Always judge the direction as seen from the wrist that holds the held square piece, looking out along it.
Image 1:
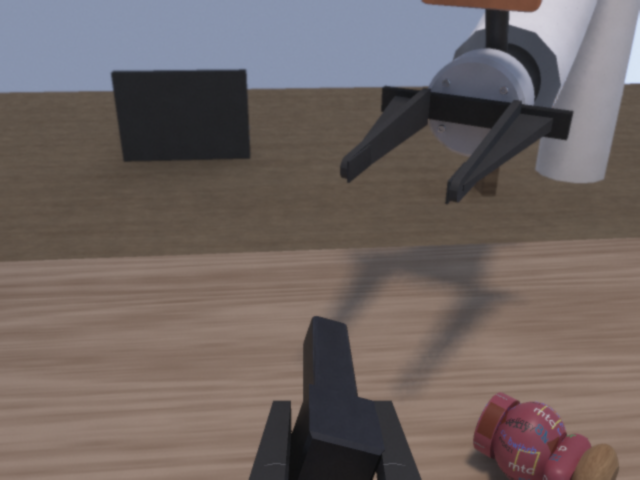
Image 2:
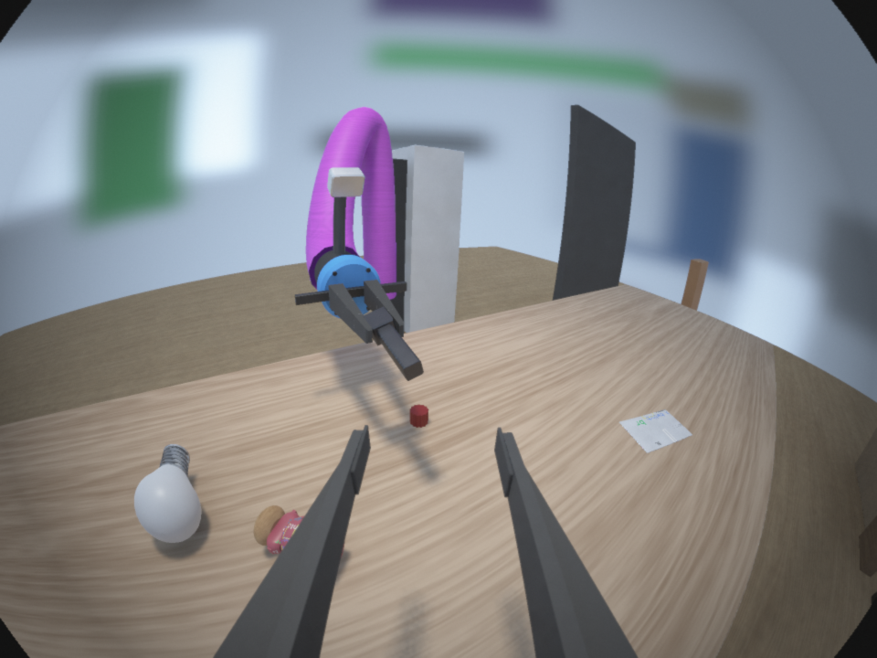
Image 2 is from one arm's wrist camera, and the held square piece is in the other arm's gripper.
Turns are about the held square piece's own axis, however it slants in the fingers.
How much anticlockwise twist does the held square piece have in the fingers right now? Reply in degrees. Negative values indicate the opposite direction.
-17
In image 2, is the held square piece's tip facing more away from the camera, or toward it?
Toward
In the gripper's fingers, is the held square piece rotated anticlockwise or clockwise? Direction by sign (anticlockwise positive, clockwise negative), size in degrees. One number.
-17
